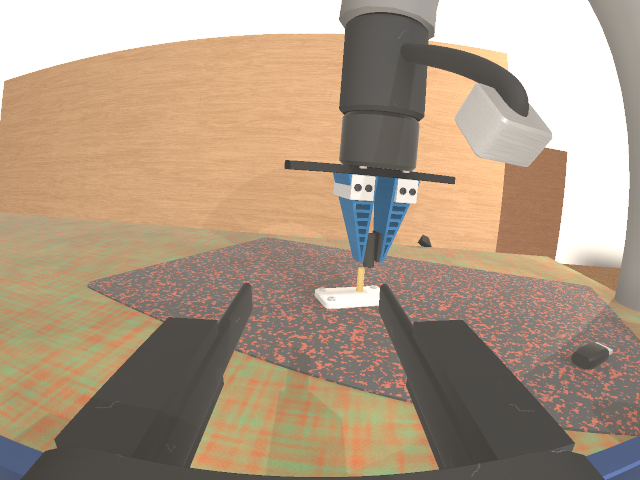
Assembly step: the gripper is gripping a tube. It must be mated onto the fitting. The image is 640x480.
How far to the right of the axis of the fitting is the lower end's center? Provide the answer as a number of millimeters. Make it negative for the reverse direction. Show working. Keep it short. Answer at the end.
Lower end at [368, 266], fitting at [361, 267]
Gap along the axis ≈ 3.0 mm
Pushed straight on, it lands at [368, 270]
Its miss has a component of 6.5 px to the right
Scale that way ≈ 1.3 px/mm
Offset = 6.5 / 1.3 = 5.0 mm
So: +5.0
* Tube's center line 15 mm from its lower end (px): [369, 247]
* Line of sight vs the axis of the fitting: 75 deg
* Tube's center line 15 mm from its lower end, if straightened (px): [370, 247]
